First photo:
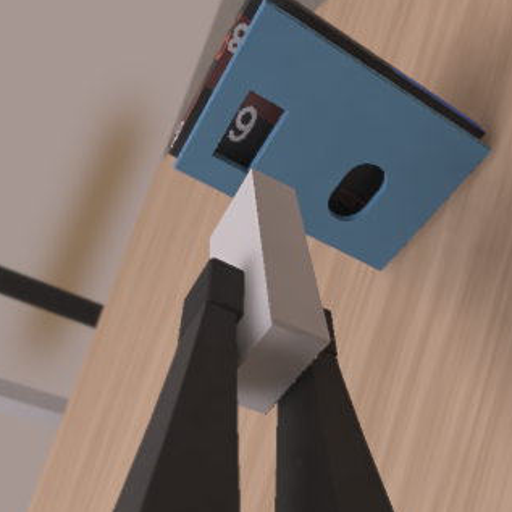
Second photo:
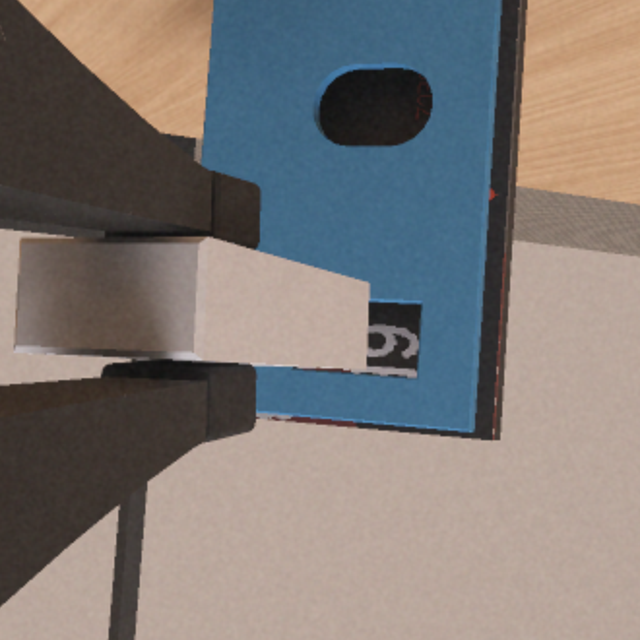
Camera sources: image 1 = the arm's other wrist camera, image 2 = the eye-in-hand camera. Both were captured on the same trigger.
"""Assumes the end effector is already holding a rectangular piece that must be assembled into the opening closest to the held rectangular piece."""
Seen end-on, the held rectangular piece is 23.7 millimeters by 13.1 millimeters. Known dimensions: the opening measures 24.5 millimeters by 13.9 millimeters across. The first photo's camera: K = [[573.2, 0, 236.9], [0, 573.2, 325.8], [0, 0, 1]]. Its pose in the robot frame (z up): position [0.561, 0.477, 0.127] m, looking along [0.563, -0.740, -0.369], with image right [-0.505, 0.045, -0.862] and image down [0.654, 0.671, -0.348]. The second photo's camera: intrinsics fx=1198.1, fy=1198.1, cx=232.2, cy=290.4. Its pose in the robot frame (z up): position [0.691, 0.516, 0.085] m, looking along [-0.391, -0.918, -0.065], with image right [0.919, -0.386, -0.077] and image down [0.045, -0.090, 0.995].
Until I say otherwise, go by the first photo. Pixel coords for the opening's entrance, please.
[249, 134]
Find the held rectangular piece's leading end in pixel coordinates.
[250, 212]
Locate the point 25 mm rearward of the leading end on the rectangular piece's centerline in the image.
[256, 266]
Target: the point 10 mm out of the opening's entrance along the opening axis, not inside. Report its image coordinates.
[251, 147]
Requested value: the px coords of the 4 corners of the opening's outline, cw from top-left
[250, 90], [288, 112], [248, 173], [212, 155]
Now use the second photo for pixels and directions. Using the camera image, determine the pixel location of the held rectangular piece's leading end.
[296, 324]
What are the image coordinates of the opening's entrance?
[355, 336]
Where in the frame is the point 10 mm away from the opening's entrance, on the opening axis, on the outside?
[339, 333]
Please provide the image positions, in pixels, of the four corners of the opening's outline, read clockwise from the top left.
[297, 296], [420, 302], [416, 377], [292, 368]
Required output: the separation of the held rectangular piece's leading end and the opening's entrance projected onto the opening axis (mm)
43.7
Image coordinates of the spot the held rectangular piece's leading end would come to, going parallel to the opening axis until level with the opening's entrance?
[374, 339]
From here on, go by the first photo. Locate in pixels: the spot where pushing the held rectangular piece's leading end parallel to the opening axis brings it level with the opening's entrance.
[242, 143]
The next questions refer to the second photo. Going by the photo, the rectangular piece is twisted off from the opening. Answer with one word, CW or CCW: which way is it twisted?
CCW
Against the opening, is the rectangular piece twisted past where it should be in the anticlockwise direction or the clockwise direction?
anticlockwise
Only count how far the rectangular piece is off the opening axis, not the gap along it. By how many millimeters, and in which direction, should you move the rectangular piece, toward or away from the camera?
3.8 mm away from the camera
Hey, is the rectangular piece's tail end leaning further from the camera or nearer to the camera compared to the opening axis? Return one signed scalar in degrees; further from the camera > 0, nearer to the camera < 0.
0
